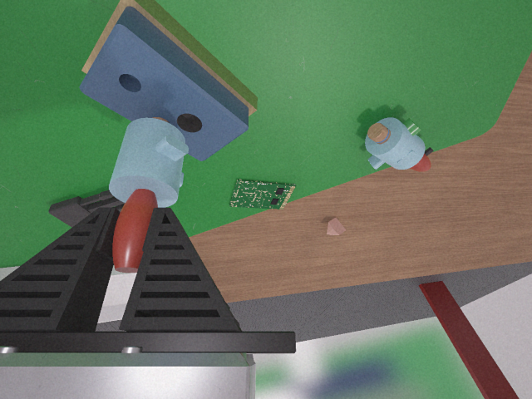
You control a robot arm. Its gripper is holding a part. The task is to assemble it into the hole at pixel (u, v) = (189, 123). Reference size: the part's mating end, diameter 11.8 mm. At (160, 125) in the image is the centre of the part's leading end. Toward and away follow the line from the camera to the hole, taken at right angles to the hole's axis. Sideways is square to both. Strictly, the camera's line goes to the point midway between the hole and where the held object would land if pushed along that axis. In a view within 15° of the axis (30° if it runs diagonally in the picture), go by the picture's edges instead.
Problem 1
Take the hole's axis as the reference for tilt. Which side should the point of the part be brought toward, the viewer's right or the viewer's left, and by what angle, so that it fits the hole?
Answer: The viewer's right, 2°

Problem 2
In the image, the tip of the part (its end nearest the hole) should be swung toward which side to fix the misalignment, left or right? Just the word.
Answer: right

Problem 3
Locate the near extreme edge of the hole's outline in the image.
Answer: (192, 114)

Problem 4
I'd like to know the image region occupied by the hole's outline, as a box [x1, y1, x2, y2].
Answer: [176, 113, 202, 132]

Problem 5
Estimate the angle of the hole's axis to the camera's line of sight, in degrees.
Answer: 44 degrees

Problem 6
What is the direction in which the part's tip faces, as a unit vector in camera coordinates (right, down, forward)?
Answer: [-0.06, -0.86, 0.50]

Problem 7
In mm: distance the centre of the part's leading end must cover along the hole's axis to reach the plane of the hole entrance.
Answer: 1.3 mm

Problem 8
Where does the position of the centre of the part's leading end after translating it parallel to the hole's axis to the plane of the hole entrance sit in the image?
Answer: (160, 123)
